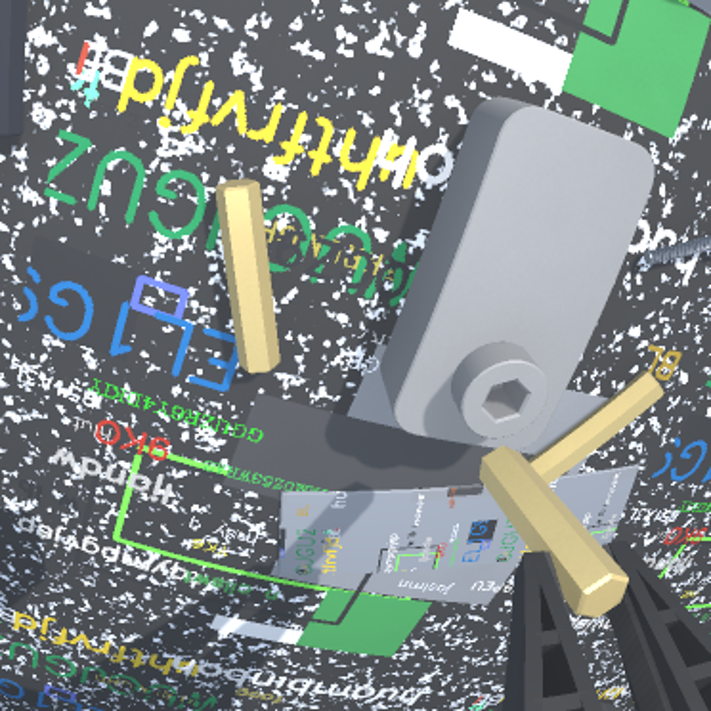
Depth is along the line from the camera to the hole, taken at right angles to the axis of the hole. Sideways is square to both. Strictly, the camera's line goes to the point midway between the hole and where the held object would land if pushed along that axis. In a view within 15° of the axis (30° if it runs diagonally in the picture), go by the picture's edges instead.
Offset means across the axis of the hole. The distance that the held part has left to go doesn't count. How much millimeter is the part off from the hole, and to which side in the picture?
7.7 mm to the left
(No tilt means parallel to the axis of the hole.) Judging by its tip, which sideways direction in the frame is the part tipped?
Left
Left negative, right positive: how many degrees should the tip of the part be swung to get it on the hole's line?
7°
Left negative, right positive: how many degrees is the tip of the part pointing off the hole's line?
-7°
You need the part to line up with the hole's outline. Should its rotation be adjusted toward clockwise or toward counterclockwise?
It should be adjusted toward clockwise.
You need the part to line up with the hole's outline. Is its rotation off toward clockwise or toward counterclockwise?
It's off toward counterclockwise.
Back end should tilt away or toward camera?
away
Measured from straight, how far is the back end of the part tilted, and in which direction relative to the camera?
3°, toward the camera
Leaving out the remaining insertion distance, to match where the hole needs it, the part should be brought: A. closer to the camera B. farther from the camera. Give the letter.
A
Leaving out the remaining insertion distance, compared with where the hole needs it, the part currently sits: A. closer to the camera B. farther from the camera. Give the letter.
B
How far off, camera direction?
8.1 mm too far from the camera.
